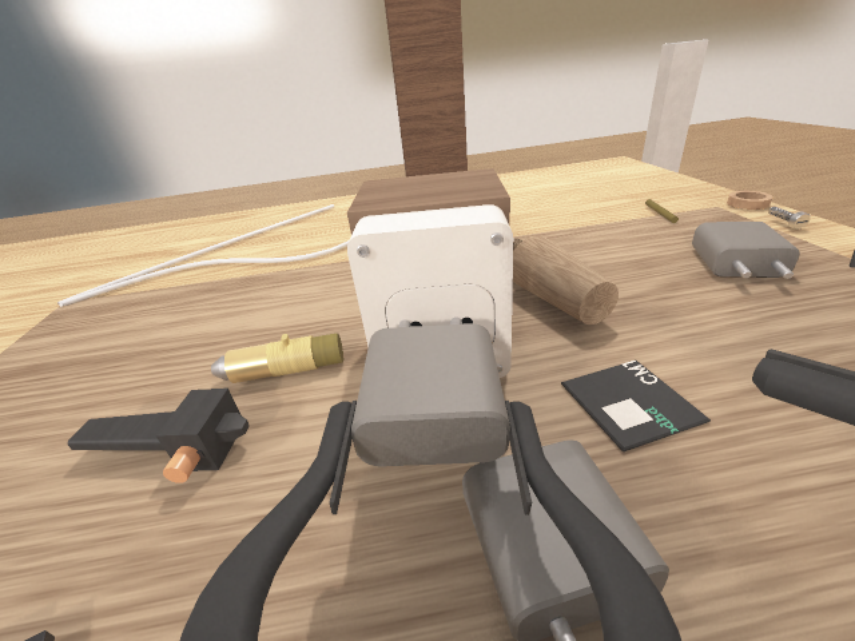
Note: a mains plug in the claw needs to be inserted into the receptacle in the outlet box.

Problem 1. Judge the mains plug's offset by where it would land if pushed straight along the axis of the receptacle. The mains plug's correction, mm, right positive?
4 mm
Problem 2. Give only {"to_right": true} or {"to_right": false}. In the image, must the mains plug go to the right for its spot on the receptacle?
{"to_right": true}
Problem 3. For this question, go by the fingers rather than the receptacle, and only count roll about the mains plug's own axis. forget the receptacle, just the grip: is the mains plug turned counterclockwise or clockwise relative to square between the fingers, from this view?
counterclockwise
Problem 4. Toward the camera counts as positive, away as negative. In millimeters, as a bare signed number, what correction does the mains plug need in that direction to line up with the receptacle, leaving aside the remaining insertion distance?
-1
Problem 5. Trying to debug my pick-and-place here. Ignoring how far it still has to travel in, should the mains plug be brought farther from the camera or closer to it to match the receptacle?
Farther
